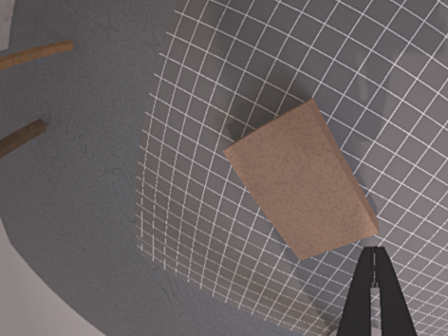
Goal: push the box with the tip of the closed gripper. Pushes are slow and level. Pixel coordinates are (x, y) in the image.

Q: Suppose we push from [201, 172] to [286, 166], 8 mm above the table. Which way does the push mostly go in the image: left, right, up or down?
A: right

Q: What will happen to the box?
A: It slides, and turns clockwise by about 25° (seen from above).
